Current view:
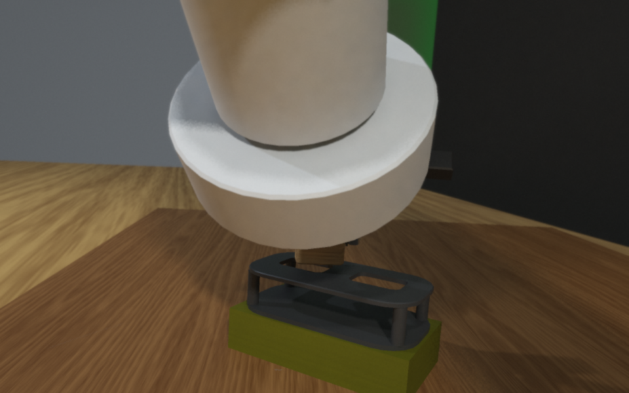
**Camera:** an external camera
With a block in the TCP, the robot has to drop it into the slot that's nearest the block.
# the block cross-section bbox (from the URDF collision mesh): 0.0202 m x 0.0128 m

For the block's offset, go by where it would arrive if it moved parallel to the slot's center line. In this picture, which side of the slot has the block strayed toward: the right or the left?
It has strayed toward the right.
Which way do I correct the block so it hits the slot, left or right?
left
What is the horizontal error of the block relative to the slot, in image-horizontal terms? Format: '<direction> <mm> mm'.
right 5.3 mm
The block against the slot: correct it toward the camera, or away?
away
